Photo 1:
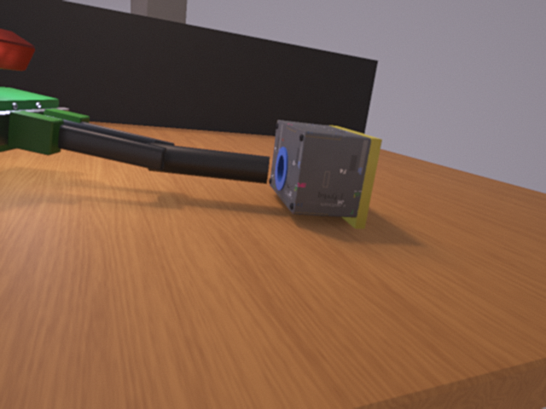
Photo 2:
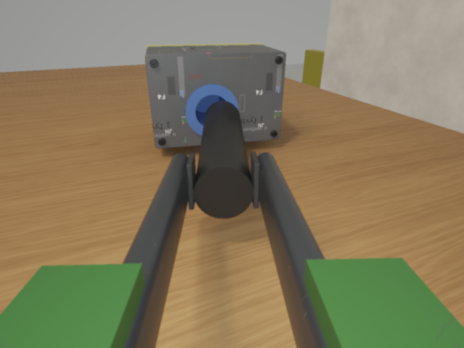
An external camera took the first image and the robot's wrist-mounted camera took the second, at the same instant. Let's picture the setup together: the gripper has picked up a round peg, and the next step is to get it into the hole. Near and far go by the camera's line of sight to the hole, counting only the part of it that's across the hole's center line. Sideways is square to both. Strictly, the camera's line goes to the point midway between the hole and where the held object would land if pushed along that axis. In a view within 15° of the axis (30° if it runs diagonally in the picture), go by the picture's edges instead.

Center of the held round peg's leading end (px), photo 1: (268, 170)
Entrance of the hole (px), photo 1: (280, 168)
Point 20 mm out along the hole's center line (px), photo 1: (258, 166)
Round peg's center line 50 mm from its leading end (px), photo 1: (210, 163)
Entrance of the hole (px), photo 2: (212, 111)
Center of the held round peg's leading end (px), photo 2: (222, 118)
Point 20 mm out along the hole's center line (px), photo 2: (217, 120)
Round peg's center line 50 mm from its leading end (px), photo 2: (222, 145)
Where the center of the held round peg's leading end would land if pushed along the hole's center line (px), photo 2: (219, 113)
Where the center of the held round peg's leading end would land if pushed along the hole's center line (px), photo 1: (281, 171)

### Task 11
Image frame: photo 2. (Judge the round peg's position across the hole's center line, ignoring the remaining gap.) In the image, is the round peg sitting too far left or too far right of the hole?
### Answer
Right

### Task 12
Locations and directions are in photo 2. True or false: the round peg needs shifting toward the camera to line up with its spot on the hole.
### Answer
True

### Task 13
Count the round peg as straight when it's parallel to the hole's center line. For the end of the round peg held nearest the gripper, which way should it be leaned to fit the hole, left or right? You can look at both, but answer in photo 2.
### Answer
right

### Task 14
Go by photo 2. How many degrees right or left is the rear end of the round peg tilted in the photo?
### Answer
9.2° left.
